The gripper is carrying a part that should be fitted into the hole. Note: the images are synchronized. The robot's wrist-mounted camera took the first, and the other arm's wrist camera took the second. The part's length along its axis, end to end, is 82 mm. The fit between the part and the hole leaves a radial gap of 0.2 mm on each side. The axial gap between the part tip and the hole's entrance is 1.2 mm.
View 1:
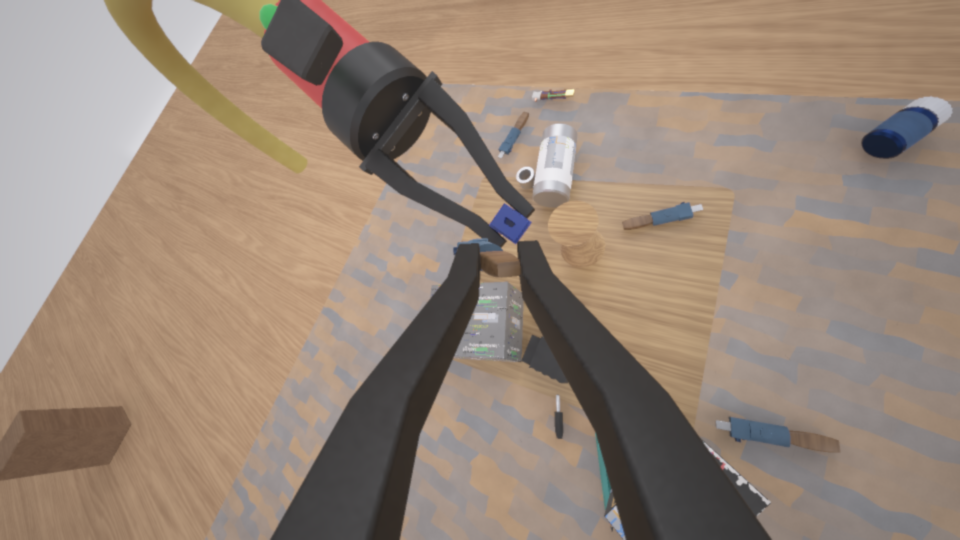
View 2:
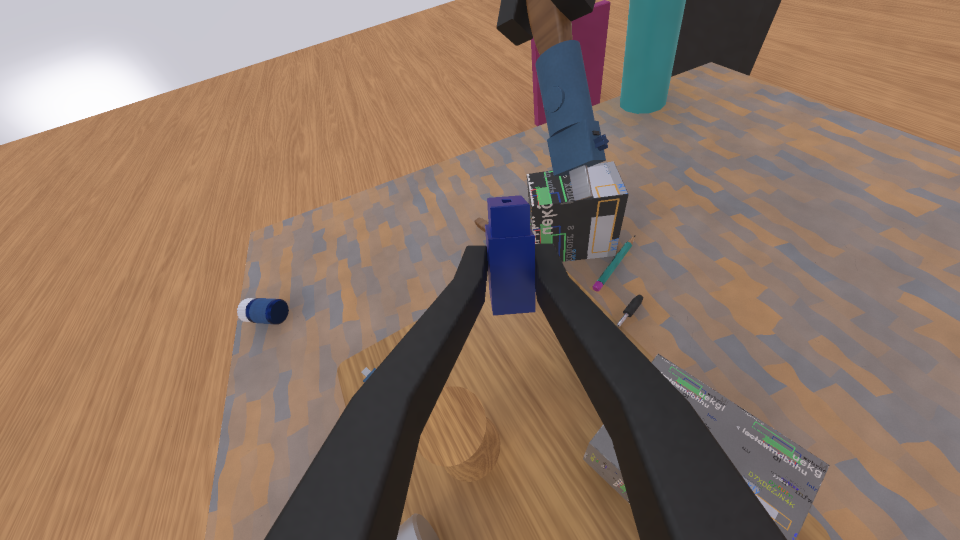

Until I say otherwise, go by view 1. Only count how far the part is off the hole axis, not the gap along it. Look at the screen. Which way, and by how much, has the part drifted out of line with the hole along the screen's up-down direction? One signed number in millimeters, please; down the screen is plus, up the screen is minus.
+14 mm

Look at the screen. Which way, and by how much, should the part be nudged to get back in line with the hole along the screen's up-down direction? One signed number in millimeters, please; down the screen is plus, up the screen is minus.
-14 mm

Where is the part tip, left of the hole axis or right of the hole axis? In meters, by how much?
Left, 0.025 m

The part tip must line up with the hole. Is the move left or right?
Right

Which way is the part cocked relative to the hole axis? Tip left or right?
Left

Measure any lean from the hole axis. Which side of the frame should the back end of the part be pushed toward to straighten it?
Left

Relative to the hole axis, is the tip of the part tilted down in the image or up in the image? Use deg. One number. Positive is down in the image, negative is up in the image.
-5

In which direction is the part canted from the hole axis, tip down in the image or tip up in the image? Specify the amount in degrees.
Up, 5°

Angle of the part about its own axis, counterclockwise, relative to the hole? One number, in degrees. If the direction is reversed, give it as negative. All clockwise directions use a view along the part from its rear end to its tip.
38

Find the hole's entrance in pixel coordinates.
x=509, y=222

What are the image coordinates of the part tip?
x=467, y=246

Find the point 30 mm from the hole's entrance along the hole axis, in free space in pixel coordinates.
x=506, y=219

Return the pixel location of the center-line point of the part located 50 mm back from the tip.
x=488, y=257

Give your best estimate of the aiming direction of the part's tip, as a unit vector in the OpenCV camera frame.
[-0.23, -0.17, 0.96]

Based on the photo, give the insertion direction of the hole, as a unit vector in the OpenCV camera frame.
[0.13, -0.09, 0.99]

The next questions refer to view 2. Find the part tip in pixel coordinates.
x=584, y=198

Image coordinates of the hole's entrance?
x=507, y=200

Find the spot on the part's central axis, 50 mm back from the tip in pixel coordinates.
x=557, y=56

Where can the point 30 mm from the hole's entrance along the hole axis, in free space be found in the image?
x=503, y=116

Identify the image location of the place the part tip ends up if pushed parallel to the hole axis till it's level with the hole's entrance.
x=584, y=201

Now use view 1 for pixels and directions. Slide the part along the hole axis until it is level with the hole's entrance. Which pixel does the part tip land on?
x=468, y=246

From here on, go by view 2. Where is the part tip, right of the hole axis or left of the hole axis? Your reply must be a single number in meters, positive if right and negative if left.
0.028

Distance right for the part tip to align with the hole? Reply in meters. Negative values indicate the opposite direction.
-0.028
